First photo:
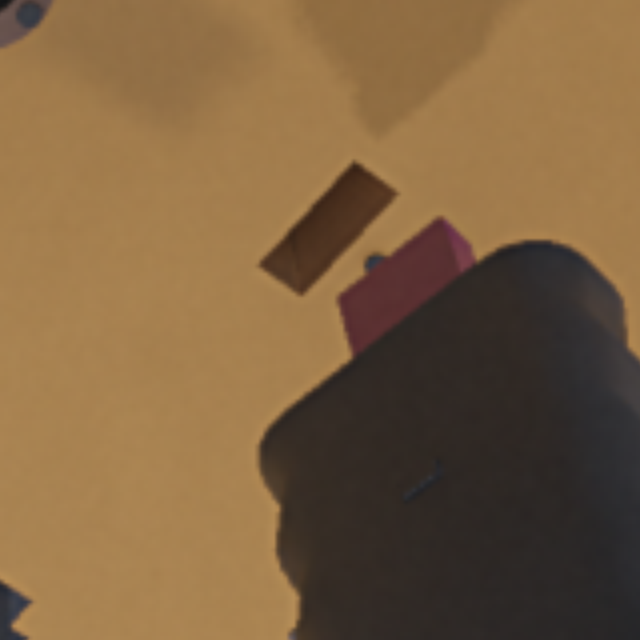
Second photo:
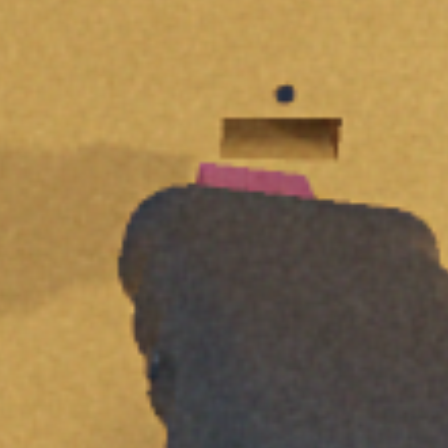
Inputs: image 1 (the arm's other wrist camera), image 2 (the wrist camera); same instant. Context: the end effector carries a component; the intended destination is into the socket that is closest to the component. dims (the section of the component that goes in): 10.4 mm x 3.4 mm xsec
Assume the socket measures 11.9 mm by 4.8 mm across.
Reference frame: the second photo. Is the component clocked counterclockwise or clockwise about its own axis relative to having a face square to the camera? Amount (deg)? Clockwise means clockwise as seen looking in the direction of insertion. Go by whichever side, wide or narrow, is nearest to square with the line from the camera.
Clockwise, 31°
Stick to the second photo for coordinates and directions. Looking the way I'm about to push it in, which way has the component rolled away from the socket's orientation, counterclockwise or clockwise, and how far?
Clockwise, 8°.
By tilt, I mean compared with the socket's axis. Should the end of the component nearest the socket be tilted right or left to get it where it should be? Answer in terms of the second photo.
right
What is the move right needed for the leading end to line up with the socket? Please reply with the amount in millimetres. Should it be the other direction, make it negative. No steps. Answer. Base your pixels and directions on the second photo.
4.0
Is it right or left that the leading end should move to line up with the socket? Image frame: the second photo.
Right
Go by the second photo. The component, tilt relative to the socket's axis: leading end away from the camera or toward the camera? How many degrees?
Away, 4°
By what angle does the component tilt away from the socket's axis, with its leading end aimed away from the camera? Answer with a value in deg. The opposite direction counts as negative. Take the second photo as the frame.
4
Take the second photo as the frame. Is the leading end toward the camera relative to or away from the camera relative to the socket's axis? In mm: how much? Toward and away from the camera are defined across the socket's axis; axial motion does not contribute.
Toward, 3.1 mm
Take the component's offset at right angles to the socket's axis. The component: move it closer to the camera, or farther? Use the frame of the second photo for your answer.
Farther
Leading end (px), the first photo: (402, 267)
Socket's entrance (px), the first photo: (327, 229)
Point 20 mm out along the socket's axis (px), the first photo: (355, 354)
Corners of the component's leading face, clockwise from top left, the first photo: (338, 294), (439, 215), (465, 240), (365, 318)
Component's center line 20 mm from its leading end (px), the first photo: (448, 422)
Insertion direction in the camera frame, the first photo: [-0.02, -0.52, 0.85]
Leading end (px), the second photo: (248, 183)
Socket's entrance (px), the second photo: (280, 138)
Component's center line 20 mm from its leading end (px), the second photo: (286, 283)
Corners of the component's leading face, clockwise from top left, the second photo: (201, 162), (302, 174), (295, 204), (194, 192)
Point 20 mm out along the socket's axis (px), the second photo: (309, 247)
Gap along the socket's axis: 11.5 mm
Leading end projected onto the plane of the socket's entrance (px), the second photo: (234, 123)
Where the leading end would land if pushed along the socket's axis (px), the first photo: (383, 199)
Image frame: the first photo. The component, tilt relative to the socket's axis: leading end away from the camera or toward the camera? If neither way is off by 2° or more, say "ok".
Toward
